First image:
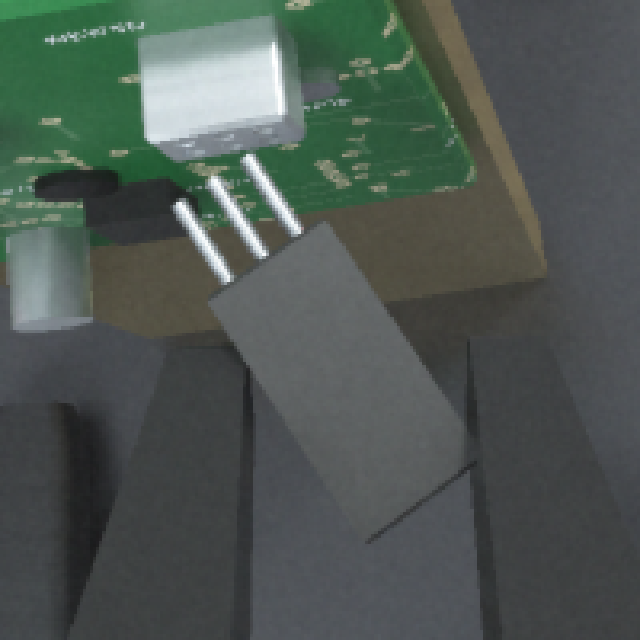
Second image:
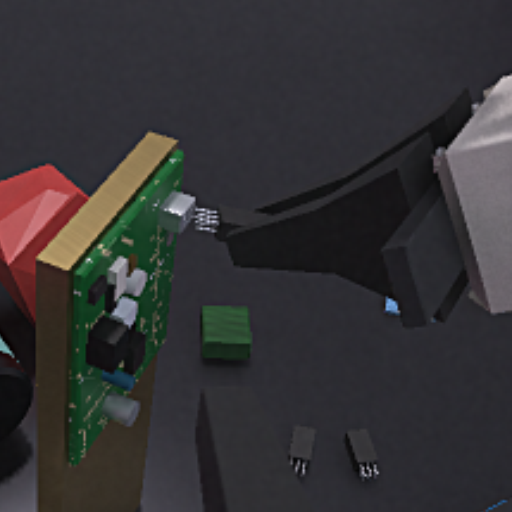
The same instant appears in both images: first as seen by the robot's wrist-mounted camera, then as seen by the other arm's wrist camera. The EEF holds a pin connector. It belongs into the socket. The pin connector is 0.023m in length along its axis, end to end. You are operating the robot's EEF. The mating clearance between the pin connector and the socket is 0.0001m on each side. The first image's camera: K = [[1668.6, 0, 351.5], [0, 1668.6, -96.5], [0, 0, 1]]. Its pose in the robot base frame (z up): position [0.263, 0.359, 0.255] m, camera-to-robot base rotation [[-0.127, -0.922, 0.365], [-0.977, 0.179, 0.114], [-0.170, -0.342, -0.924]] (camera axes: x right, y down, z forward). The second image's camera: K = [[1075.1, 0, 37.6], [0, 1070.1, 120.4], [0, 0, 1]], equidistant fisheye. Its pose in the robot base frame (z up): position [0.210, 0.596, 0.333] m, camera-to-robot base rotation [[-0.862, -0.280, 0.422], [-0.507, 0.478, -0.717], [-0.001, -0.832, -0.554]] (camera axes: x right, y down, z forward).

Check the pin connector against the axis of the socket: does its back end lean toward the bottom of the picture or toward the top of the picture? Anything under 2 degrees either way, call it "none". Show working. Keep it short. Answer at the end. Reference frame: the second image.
Tip at (196, 218)
10 mm back along its center line: (231, 225)
If it were straight, that would be at (230, 230)
The difference has a component of 5.0 px toward the top of the picture
At about 3.73 px/mm, that's 5.0 / 3.73 = 1.3 mm
Its back end leans asin(1.3 / 10) = 7° that way, so its tip points toward the bottom of the picture
Answer: up
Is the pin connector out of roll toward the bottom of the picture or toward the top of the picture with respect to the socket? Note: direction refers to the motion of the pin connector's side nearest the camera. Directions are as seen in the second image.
up
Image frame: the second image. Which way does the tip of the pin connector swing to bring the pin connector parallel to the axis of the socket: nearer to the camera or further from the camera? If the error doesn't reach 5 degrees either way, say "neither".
further
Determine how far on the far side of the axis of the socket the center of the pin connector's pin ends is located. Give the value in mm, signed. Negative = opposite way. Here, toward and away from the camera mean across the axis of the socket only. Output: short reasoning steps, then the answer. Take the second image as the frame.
The second image: tip at (196, 218), socket at (188, 216)
The first image: tip at (213, 182), socket at (227, 142)
Let g be the gap along the axis, d the offset away from the second image's camera, and s the offset downward in the second image
s ≈ -0.1 mm
In the second image it looks 2.2 mm out along the axis: 0.96 g + 0.27 d = 2.2
In the first image it looks -1.1 mm across the axis (right is positive): 0.89 d - 0.47 s = -1.1
Solving: g = 2.7 mm, d = -1.3 mm
Answer: -1.3
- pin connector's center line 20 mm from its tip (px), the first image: (395, 457)
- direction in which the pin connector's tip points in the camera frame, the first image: [-0.57, -0.80, 0.20]
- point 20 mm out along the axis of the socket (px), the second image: (257, 239)
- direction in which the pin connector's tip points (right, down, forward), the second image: [-0.98, -0.20, -0.04]
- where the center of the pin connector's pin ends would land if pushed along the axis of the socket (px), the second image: (187, 215)
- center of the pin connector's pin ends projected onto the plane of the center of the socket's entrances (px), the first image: (209, 141)
